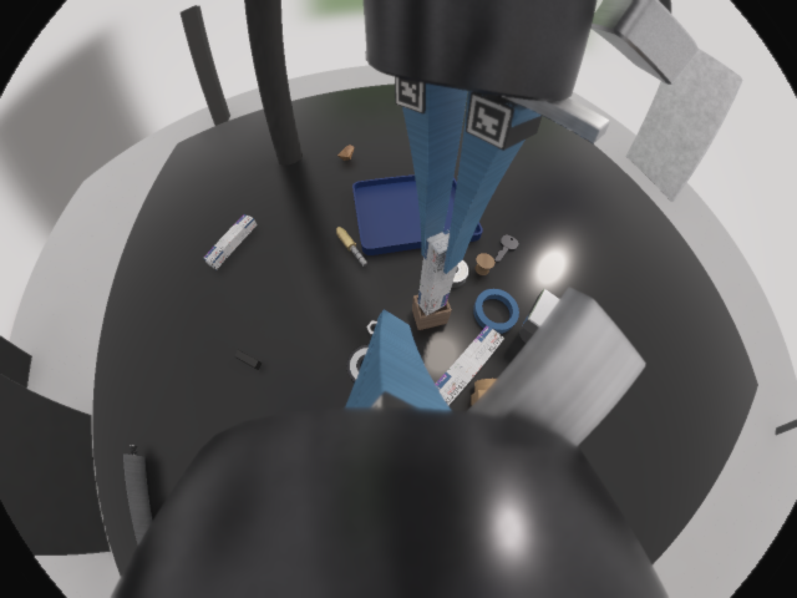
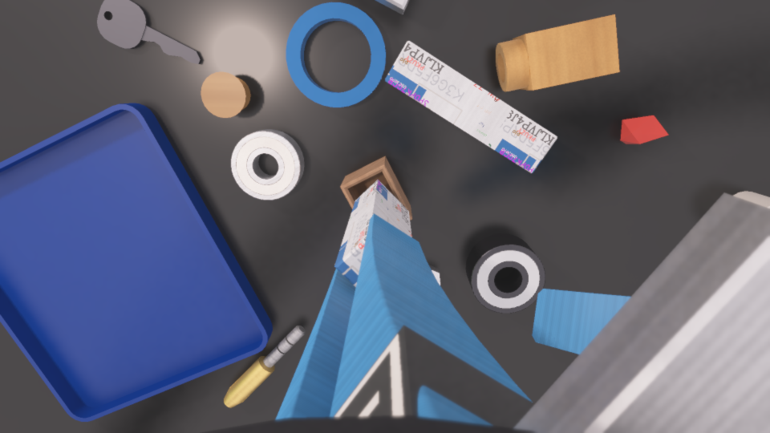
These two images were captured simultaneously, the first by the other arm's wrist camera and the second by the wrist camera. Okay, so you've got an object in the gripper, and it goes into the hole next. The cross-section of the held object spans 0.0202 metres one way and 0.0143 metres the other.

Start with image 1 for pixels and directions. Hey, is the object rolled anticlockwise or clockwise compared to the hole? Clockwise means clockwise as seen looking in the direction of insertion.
Anticlockwise
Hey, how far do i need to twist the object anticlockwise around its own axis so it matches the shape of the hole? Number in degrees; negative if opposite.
-17
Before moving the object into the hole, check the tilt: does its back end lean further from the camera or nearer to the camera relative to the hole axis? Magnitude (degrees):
0 degrees
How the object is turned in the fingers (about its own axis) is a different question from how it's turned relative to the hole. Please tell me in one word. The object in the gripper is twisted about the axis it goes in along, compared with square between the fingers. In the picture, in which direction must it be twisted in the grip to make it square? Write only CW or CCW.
CCW
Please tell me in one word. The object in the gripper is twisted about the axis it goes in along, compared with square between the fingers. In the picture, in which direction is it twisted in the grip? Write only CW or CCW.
CW
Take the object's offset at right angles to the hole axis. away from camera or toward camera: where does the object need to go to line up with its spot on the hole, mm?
away from camera, 3 mm
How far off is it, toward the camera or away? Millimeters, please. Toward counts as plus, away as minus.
+3 mm
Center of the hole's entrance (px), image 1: (432, 303)
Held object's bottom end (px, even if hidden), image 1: (431, 304)
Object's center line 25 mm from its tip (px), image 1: (435, 289)
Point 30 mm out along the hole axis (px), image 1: (436, 284)
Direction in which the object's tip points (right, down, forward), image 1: [-0.01, 0.50, 0.86]
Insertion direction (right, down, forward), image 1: [-0.01, 0.50, 0.86]
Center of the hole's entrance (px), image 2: (376, 203)
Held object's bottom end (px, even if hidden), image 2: (382, 205)
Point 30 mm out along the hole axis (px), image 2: (374, 221)
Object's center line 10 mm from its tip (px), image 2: (381, 211)
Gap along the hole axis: 2 mm
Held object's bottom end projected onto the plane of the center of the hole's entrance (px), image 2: (382, 204)
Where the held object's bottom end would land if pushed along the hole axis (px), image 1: (431, 305)
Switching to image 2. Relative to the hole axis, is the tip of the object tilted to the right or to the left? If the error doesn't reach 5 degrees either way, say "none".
none
